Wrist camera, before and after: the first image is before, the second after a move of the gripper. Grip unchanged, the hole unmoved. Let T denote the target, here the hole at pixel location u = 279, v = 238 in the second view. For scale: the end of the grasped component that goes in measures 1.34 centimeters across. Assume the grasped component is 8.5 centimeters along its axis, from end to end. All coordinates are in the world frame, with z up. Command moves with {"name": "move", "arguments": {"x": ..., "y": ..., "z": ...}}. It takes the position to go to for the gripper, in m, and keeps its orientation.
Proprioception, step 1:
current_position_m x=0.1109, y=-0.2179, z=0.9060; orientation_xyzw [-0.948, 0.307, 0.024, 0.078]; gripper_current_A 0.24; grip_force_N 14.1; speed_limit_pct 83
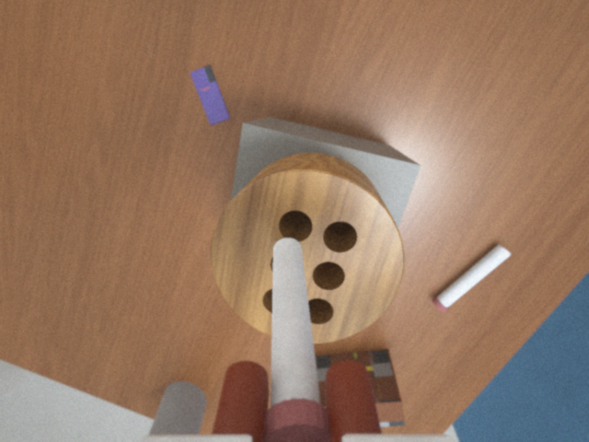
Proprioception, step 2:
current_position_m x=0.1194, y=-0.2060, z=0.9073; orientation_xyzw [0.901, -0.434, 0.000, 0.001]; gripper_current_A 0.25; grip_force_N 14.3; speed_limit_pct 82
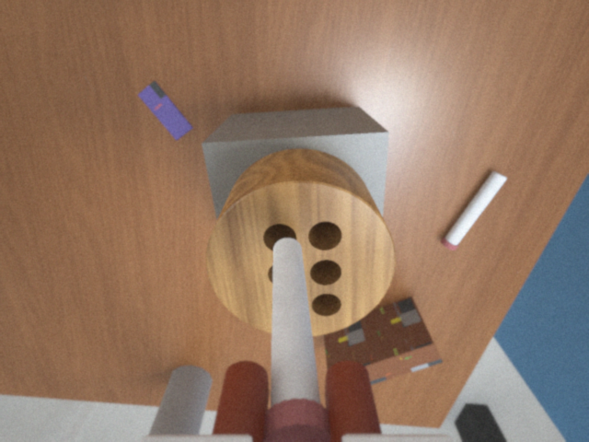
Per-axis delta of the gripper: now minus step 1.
x=0.0085, y=0.0119, z=0.0013
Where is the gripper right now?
x=0.1194, y=-0.2060, z=0.9073
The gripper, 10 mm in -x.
{"name": "move", "arguments": {"x": 0.1094, "y": -0.2060, "z": 0.9073}}
